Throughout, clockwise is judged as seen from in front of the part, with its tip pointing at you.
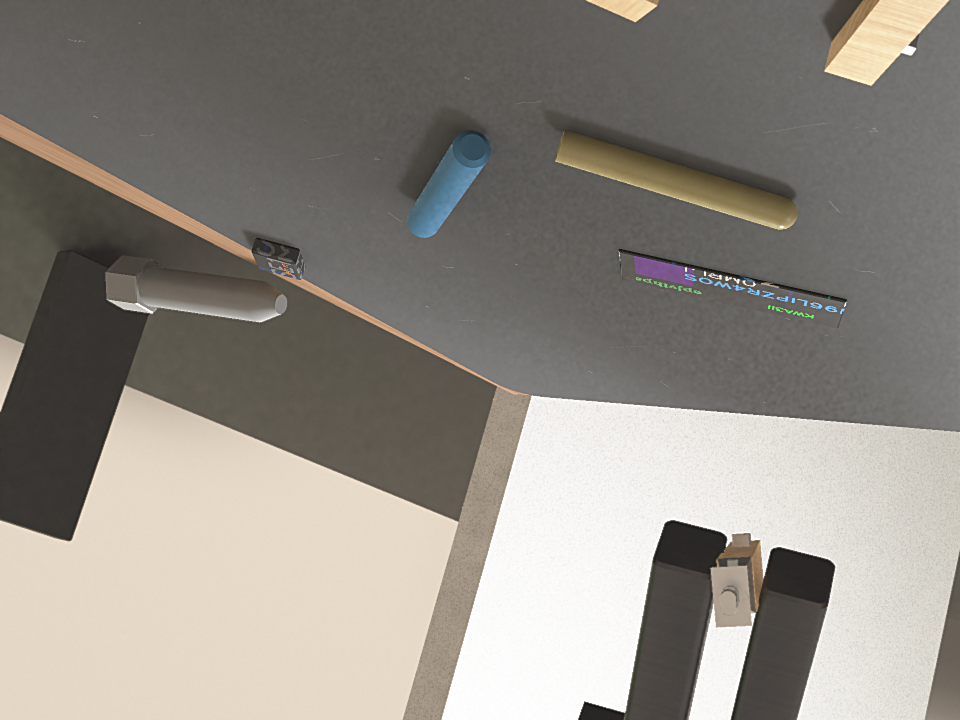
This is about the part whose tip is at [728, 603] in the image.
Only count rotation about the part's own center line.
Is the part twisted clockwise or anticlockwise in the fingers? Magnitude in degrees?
anticlockwise, 18 degrees
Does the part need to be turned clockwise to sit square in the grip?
yes
